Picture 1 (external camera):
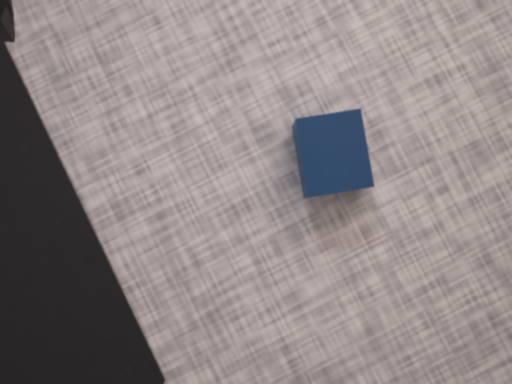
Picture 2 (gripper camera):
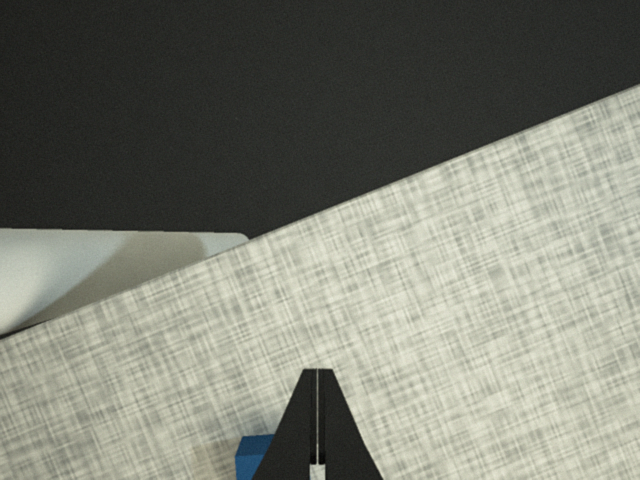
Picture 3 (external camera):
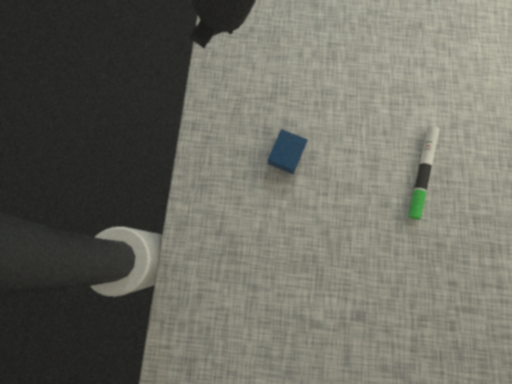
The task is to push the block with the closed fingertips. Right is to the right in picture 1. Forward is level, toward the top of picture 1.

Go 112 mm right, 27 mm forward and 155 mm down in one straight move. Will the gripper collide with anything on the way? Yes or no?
Yes
